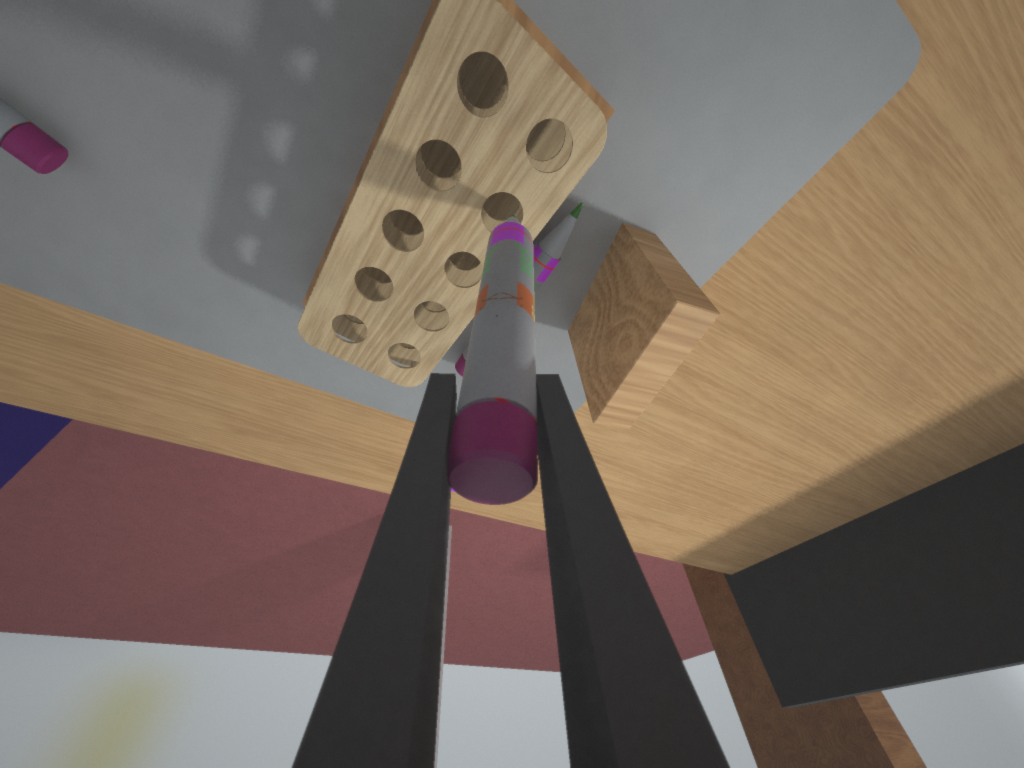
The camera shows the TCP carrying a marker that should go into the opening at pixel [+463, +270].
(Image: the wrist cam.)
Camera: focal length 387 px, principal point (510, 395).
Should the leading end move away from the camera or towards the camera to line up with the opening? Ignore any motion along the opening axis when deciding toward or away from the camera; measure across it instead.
away
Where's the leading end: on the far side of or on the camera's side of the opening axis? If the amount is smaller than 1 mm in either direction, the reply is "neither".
camera's side
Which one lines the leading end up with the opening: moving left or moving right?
left
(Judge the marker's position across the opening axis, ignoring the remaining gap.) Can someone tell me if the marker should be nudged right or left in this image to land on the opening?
It should be nudged left.
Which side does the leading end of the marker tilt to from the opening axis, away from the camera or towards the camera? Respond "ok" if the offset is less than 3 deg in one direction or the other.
ok
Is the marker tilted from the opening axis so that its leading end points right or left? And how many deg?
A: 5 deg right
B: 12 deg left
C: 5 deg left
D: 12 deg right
A
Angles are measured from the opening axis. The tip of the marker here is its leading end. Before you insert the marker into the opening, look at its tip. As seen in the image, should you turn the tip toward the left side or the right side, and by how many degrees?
The left side, 5 degrees
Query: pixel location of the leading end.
(513, 216)
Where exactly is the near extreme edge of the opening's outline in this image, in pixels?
(462, 251)
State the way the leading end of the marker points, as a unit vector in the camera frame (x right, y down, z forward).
[0.03, -0.69, 0.72]
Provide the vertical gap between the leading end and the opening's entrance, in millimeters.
2.4 mm
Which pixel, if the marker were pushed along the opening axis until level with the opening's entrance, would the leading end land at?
(512, 214)
